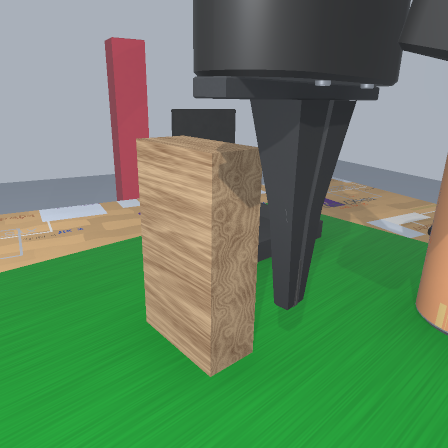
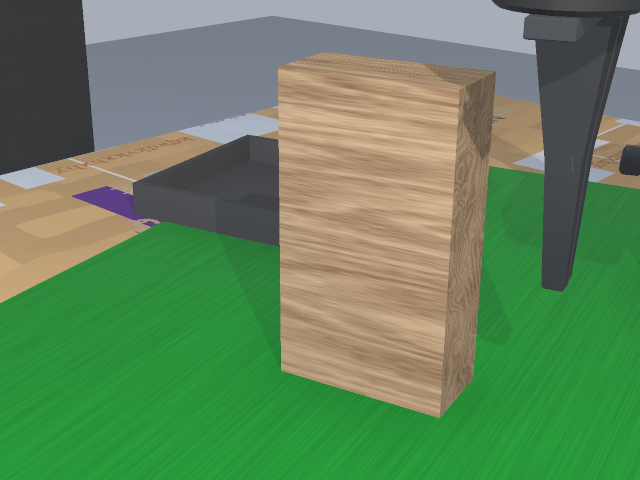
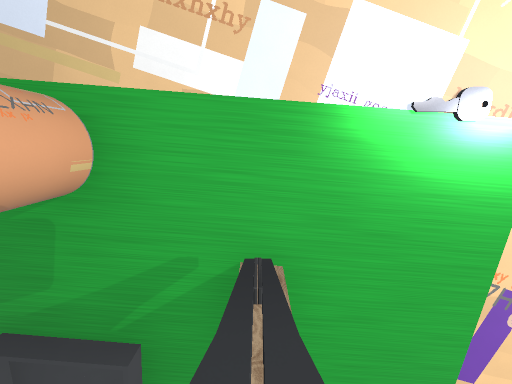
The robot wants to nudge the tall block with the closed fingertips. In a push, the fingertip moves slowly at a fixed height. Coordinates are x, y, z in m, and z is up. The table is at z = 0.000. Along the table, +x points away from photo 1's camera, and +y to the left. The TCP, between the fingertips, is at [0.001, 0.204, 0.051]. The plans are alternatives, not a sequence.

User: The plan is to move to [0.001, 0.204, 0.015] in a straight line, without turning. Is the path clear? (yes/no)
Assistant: yes

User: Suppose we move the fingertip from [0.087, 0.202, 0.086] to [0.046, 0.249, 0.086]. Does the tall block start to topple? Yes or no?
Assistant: Yes

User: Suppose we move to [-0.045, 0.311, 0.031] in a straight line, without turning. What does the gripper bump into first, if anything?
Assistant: Nothing

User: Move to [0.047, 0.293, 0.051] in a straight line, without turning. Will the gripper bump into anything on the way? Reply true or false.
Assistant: true
